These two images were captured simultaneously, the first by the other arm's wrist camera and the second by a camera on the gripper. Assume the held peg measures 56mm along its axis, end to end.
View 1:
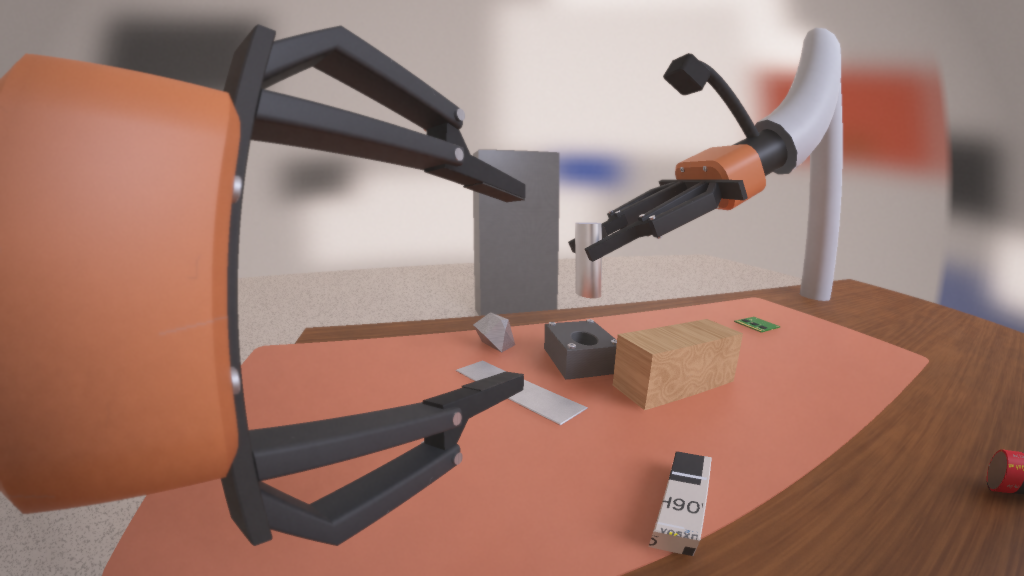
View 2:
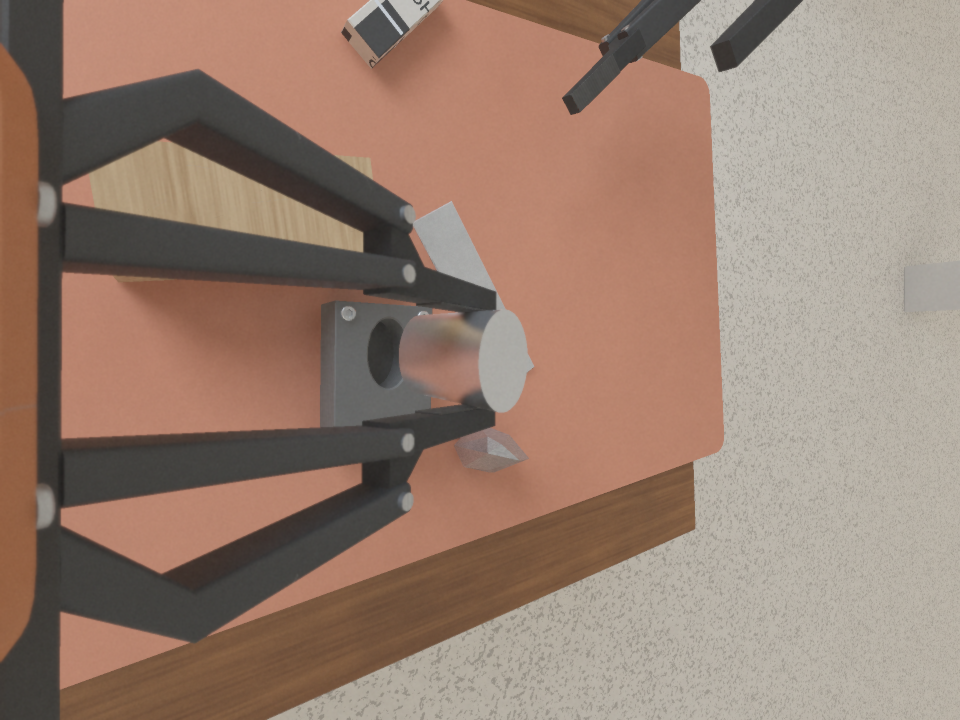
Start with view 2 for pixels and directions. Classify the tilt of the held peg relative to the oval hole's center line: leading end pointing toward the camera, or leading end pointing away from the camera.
Toward
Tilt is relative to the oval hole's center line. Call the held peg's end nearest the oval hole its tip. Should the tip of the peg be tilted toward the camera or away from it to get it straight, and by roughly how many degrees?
Away from the camera, 2°
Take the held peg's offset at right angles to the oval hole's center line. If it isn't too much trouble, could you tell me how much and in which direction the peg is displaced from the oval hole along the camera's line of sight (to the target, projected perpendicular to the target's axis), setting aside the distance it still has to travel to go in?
1.5 mm toward the camera
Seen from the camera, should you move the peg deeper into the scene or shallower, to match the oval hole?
Deeper
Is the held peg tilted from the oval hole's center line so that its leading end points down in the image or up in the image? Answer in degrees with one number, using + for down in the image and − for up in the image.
-1
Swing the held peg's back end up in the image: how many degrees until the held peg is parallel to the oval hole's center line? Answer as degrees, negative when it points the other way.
1
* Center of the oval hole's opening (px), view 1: (584, 337)
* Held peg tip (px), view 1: (588, 293)
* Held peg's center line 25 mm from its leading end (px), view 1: (588, 262)
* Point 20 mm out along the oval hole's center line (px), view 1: (585, 314)
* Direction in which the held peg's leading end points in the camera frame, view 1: [0.04, 0.98, 0.21]
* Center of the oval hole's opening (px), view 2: (389, 353)
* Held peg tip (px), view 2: (420, 354)
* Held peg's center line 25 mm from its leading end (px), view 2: (452, 357)
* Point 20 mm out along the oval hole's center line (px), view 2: (406, 354)
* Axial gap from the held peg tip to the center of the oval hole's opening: 37.4 mm
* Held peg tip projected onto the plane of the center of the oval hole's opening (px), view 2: (386, 353)
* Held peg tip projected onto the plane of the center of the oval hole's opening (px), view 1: (585, 337)
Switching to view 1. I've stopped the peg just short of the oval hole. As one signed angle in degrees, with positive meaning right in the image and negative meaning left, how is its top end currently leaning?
-2°
